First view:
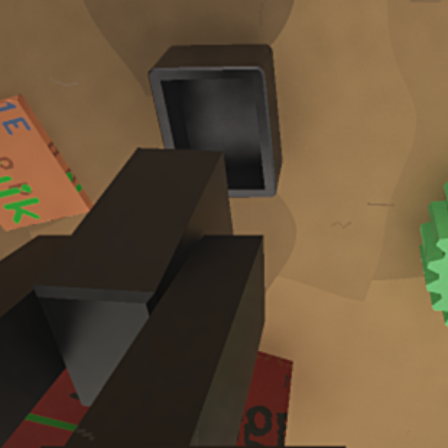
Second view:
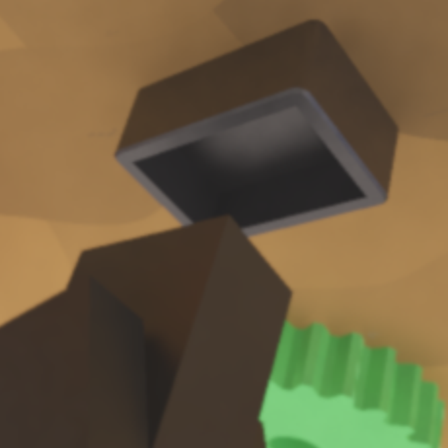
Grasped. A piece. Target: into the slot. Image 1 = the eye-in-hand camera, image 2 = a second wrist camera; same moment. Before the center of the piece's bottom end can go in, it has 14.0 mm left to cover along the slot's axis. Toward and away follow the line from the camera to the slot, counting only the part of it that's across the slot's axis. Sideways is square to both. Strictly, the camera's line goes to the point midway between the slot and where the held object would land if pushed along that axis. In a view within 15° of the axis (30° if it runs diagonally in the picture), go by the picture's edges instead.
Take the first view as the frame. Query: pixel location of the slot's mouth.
(215, 138)

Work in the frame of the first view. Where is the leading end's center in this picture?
(191, 200)

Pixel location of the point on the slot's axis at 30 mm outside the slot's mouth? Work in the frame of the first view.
(169, 246)

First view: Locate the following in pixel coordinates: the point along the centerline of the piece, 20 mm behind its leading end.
(146, 289)

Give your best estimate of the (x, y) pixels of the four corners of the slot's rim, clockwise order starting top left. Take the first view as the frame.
(160, 80), (252, 78), (265, 190), (183, 190)

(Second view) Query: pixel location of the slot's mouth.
(246, 179)

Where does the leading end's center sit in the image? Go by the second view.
(186, 265)

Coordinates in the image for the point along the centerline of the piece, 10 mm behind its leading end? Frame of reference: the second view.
(163, 331)

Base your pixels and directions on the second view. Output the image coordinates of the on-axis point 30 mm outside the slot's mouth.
(192, 382)

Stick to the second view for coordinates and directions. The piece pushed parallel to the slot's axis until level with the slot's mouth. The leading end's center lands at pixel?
(211, 178)

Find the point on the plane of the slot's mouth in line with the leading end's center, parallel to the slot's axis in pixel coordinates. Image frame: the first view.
(209, 156)

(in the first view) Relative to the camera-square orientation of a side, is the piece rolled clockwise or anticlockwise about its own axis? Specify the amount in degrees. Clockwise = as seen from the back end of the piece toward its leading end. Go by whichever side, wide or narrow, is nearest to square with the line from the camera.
anticlockwise, 28°

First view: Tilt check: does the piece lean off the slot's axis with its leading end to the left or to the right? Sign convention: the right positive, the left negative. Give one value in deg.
3

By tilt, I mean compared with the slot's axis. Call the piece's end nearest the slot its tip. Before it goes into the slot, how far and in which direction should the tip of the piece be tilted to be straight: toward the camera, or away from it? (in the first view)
2° away from the camera

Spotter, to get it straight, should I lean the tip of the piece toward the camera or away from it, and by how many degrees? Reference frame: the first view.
Away from the camera, 2°

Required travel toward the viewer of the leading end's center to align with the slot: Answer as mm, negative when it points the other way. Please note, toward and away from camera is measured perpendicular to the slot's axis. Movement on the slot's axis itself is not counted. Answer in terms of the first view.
4.7
